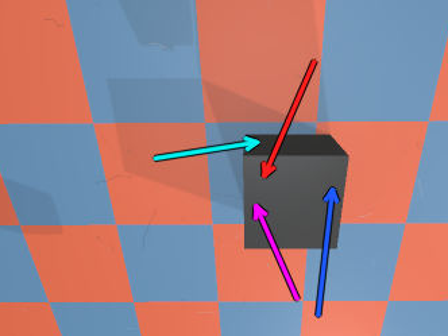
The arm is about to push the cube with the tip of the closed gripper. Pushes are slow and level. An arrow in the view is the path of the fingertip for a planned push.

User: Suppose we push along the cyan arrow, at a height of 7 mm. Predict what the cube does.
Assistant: It slides, and turns clockwise by about 20° (seen from above).
